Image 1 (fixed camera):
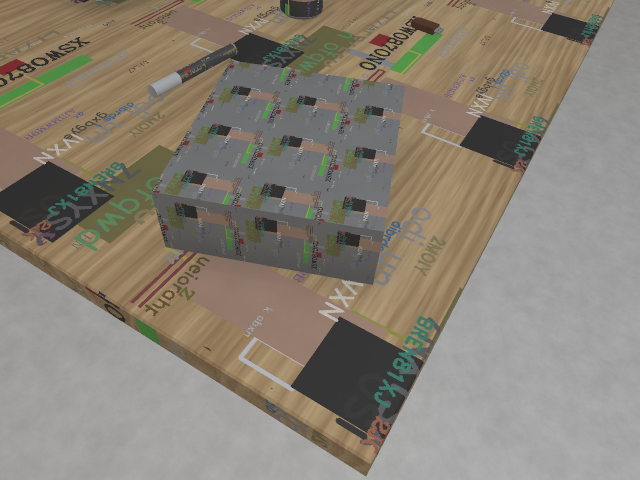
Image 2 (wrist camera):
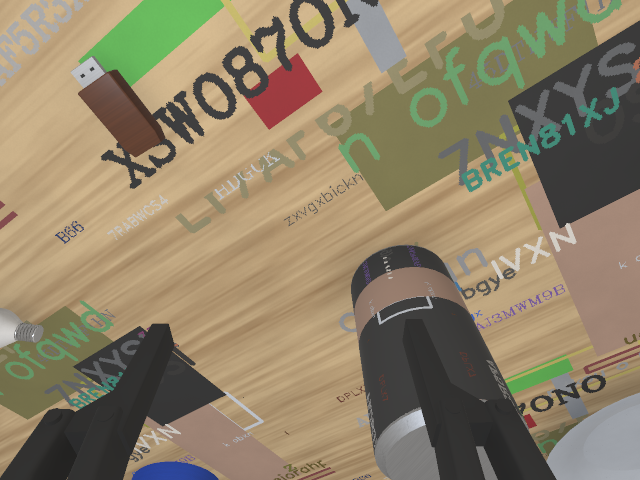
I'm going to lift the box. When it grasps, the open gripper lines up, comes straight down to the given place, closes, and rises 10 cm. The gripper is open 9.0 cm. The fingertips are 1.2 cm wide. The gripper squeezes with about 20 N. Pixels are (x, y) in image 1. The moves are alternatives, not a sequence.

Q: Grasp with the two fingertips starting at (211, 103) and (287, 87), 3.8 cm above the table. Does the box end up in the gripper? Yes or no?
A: No

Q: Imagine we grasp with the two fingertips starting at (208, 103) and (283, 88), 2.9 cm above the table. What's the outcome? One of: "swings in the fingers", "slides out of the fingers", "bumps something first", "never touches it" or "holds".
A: slides out of the fingers
